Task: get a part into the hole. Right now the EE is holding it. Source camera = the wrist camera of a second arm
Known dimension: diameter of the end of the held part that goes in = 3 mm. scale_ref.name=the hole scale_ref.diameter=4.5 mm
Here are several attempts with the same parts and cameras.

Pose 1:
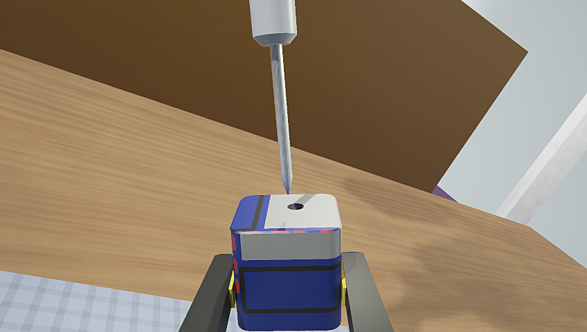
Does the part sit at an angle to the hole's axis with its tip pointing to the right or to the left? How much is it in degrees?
2.7 degrees right
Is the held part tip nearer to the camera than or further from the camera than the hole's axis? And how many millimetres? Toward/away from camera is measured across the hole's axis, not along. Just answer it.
2.4 mm nearer
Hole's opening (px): (295, 206)

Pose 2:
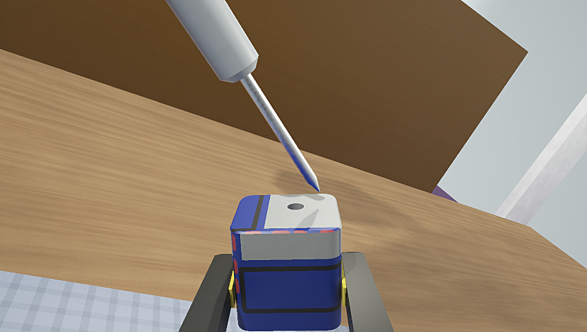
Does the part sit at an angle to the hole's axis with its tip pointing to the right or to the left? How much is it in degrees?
27.9 degrees right
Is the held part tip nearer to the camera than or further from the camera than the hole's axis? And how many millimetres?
3.1 mm further
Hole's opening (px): (295, 206)

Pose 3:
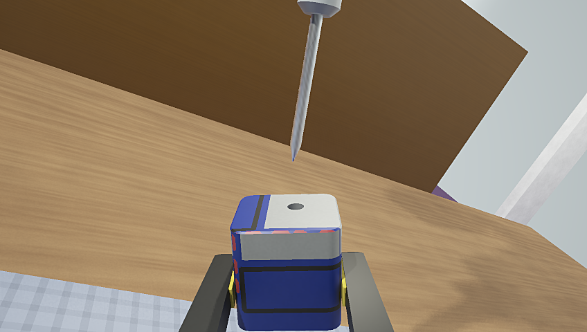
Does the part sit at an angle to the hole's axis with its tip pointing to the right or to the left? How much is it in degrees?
11.0 degrees left
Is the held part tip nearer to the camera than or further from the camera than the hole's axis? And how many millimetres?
3.3 mm further
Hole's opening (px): (295, 206)

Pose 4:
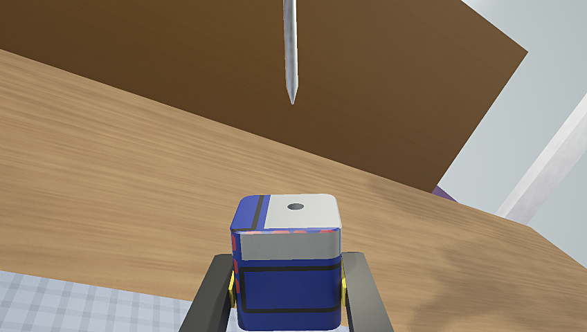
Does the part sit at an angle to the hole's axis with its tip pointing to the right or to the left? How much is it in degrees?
0.0 degrees
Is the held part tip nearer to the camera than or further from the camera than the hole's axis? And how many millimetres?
0.0 mm
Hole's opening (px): (295, 206)

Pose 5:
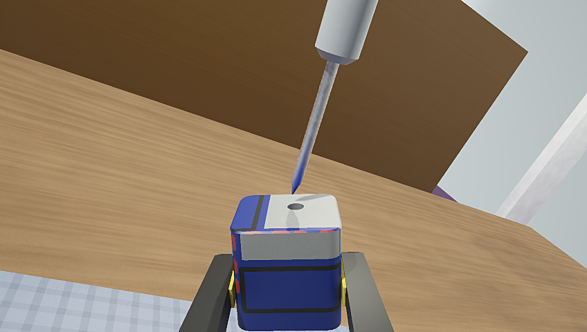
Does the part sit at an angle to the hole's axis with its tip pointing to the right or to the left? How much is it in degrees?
16.9 degrees left
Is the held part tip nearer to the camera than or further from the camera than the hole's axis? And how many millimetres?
3.1 mm further
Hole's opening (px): (295, 206)
